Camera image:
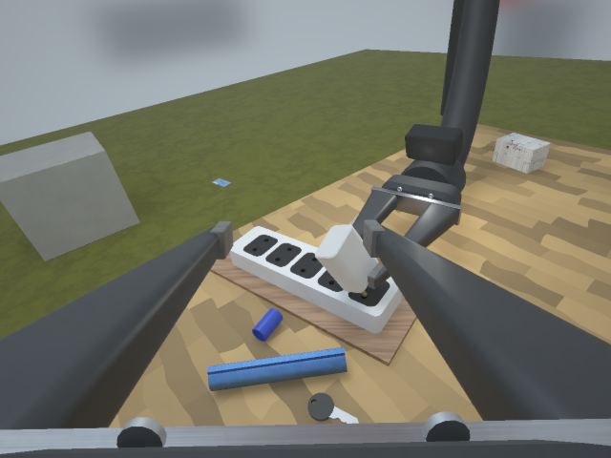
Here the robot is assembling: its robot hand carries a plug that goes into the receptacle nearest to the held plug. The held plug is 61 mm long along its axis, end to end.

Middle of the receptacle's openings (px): [369, 289]
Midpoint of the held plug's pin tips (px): [369, 286]
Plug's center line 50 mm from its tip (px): [340, 249]
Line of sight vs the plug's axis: 48°
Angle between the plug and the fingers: 106°
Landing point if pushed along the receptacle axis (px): [369, 289]
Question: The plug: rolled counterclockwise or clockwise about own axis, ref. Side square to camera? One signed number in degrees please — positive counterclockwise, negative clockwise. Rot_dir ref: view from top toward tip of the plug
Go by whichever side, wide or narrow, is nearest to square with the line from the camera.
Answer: 34
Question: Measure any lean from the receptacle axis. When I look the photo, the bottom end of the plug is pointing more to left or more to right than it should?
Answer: right
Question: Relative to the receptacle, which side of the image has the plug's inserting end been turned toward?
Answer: Right
